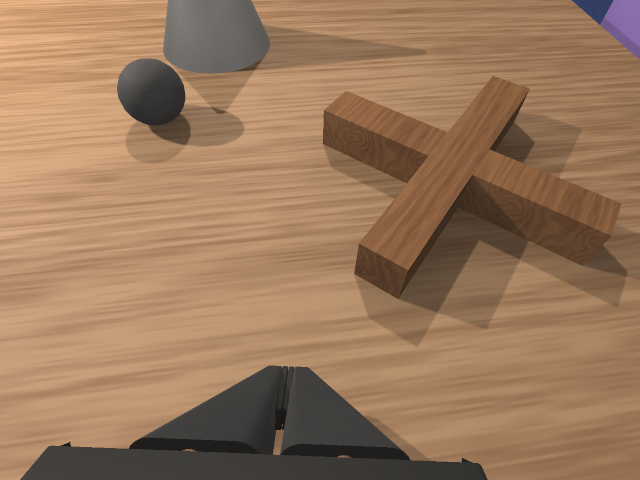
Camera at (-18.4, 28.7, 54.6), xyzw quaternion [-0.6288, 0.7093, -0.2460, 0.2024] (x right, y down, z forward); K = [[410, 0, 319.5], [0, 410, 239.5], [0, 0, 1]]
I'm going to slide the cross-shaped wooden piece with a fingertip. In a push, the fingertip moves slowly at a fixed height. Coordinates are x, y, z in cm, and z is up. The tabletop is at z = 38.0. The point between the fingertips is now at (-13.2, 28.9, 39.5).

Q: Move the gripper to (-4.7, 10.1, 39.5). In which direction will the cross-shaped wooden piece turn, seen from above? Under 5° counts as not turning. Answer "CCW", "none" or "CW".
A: CCW

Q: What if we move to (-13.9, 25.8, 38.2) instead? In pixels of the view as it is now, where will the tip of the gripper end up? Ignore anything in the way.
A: (369, 393)

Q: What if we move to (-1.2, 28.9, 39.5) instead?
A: (270, 156)
